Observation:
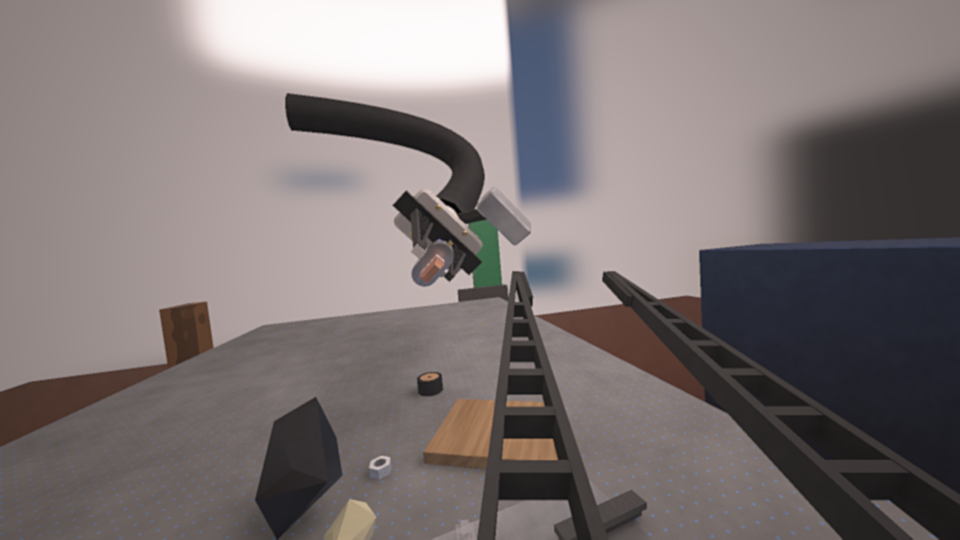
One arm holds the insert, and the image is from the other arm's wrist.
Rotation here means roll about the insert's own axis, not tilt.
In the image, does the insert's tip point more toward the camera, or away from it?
toward
